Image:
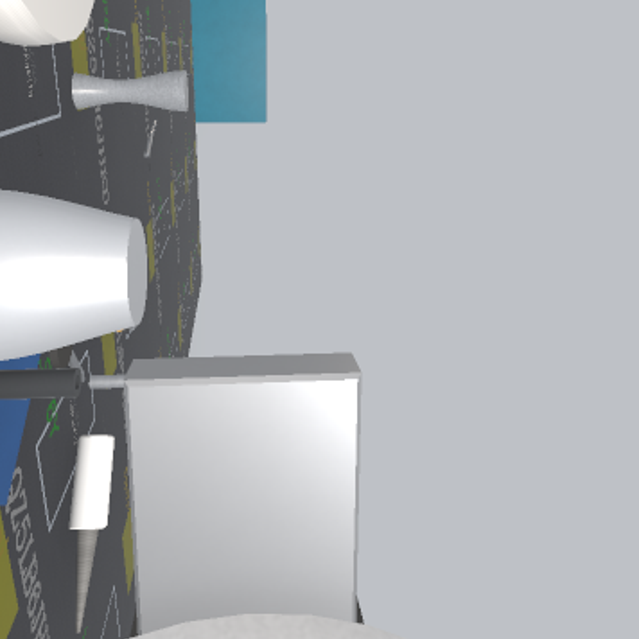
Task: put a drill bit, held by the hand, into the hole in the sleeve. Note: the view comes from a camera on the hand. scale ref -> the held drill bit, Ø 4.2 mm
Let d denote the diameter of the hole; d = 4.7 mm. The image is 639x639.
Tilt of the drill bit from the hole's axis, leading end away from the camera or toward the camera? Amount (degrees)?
Can't tell exactly from this view: probably between 17.0 degrees toward and 16.0 degrees away. A closer look or another angle would help.
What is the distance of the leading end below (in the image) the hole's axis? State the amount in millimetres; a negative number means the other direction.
0.0
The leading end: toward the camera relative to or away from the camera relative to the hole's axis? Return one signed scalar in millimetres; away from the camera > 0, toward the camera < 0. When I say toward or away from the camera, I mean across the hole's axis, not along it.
0.0
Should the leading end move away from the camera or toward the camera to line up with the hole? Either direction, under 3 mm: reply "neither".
neither
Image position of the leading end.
[89, 382]
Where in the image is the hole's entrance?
[77, 382]
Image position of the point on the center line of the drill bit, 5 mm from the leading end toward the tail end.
[105, 381]
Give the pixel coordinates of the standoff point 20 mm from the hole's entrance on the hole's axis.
[139, 380]
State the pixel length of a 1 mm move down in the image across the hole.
3.2
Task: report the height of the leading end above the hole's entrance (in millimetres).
3.9 mm
